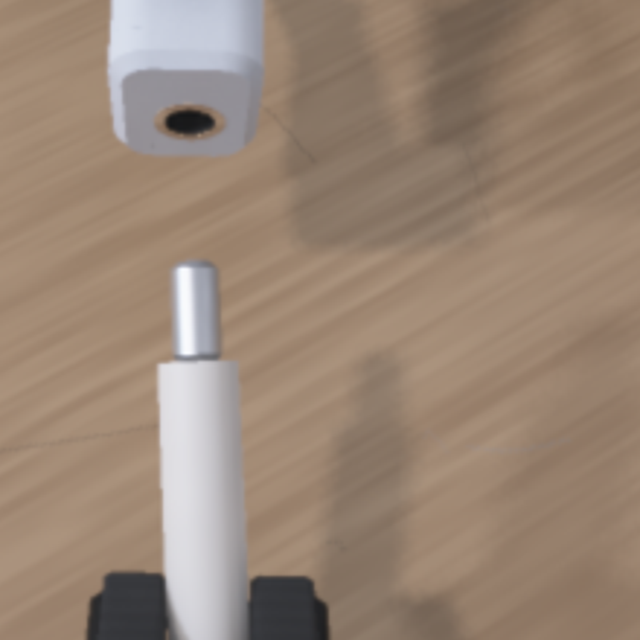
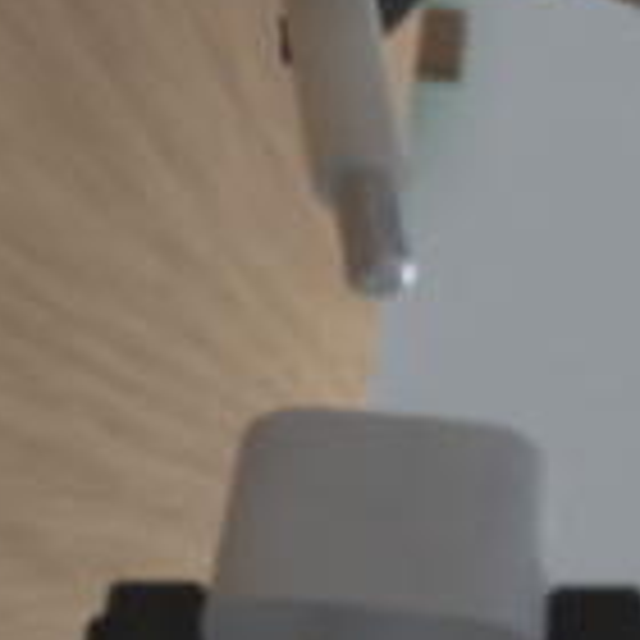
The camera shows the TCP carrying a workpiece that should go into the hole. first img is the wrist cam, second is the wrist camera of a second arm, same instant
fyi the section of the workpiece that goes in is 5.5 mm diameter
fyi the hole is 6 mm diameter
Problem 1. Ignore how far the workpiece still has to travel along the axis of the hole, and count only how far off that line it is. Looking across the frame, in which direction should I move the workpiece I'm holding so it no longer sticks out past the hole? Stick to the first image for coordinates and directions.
To the left.
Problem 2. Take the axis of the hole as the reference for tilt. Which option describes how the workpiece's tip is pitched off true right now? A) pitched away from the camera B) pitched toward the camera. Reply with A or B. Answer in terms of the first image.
B
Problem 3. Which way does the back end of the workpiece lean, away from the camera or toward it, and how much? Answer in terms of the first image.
Away from the camera, 15.1 degrees.
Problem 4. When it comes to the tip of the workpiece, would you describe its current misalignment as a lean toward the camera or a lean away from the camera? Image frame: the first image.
Toward
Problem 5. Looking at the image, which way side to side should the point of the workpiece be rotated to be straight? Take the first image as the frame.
Right
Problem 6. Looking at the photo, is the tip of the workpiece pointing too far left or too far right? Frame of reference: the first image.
It's pointing too far left.
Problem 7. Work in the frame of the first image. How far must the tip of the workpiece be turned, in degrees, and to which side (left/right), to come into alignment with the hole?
3.5 degrees, right
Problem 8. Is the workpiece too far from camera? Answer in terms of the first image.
Yes
